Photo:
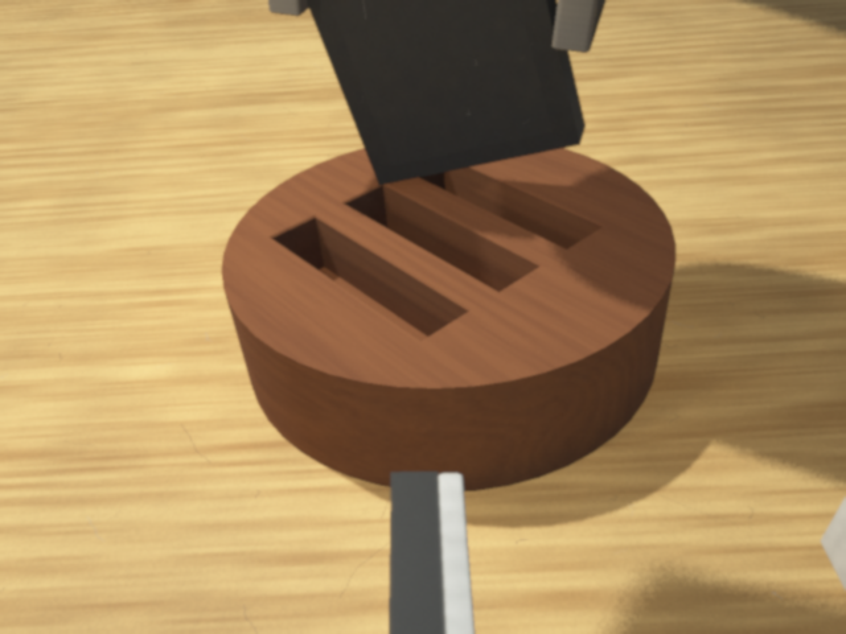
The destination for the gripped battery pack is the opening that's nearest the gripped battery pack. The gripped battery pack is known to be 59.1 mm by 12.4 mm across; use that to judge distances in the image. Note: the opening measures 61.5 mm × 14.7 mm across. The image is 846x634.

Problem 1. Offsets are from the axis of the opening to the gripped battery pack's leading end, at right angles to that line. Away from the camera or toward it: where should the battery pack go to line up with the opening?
Toward it
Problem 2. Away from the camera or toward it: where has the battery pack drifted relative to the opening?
Away from it
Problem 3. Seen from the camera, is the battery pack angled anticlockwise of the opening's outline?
Yes
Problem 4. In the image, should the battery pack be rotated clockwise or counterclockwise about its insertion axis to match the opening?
clockwise
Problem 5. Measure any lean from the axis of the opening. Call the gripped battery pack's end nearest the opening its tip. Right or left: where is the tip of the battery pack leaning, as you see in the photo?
right
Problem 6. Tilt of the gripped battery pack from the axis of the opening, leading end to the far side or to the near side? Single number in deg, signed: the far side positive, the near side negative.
-5.7
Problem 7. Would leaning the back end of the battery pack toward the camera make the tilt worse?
No
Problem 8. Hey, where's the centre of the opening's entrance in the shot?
(498,196)
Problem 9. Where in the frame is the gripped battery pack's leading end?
(478,157)
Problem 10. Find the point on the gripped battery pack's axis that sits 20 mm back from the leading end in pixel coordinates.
(457,89)
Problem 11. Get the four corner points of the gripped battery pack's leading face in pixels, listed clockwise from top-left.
(392,167), (585,126), (580,145), (379,185)
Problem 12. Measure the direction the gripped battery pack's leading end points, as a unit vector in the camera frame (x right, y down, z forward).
[0.32, 0.80, 0.50]
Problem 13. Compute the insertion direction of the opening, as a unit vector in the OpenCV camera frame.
[0.06, 0.78, 0.63]
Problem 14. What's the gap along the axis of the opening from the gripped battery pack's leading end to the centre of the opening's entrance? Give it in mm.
9.6 mm
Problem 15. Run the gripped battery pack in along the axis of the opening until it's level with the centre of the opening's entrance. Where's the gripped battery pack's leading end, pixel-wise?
(479,187)
